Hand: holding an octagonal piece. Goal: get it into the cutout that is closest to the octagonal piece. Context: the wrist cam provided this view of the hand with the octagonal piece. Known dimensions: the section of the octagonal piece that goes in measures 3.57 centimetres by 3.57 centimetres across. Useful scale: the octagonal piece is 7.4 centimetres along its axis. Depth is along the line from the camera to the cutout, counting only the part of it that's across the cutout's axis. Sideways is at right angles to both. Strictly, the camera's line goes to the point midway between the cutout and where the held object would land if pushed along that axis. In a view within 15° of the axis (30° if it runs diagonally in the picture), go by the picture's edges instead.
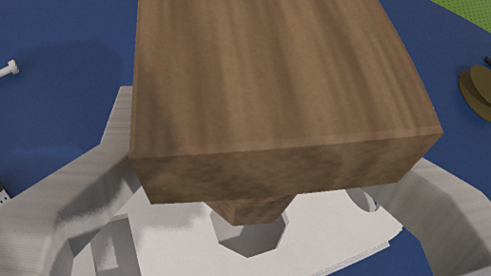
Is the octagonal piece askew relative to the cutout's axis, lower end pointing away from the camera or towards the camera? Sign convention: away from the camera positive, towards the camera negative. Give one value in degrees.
+3.7

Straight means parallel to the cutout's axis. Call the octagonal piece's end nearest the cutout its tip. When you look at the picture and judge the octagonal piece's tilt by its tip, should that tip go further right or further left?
The tip should go further left.

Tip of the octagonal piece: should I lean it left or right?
Left.

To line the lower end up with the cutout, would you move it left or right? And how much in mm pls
Right, 7.6 mm

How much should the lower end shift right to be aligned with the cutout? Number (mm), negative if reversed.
+7.6
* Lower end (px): (248, 177)
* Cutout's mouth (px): (249, 218)
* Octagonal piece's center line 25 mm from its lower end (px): (255, 144)
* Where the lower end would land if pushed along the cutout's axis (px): (233, 216)
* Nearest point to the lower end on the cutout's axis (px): (270, 179)
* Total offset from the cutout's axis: 8.1 mm
